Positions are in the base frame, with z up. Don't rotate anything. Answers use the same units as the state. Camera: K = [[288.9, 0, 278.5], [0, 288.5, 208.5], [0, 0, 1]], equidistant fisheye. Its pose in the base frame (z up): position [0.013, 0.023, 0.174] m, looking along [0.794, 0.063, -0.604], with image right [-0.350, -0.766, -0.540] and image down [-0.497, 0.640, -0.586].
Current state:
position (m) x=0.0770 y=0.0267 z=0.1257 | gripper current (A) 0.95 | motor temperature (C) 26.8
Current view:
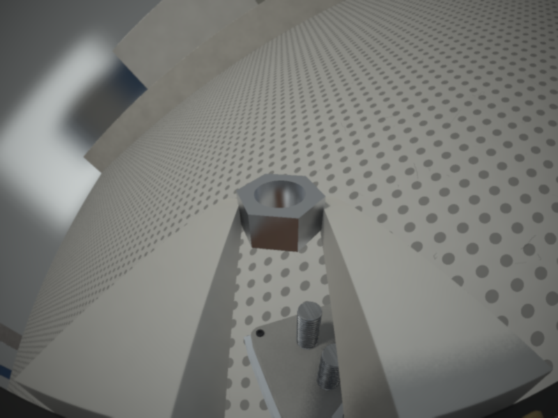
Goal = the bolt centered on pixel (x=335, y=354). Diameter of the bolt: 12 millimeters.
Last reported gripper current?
0.95 A

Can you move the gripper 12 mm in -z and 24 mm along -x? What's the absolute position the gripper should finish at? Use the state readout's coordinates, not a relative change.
x=0.0530 y=0.0267 z=0.1137

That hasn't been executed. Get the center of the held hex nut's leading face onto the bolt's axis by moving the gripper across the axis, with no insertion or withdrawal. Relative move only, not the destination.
x=-0.0103 y=-0.0161 z=-0.0109
